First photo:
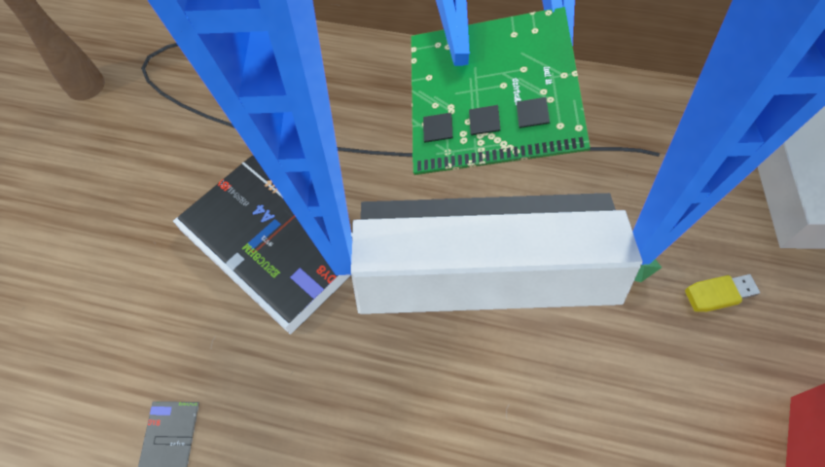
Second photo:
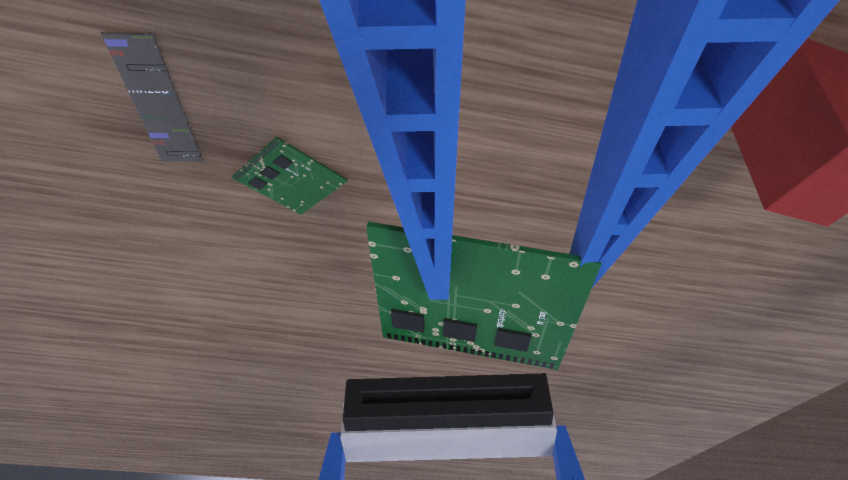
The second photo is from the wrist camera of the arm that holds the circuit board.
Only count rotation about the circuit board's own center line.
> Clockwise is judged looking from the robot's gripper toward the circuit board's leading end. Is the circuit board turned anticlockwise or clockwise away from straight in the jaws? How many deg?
13 degrees clockwise
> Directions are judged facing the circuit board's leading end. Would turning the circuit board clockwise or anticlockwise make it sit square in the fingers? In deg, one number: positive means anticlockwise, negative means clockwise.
-13
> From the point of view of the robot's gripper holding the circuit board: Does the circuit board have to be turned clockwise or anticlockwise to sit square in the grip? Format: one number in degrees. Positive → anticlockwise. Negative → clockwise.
13
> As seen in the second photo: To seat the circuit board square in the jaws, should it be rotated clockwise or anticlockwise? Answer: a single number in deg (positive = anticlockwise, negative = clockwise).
13
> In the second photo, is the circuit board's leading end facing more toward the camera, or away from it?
away
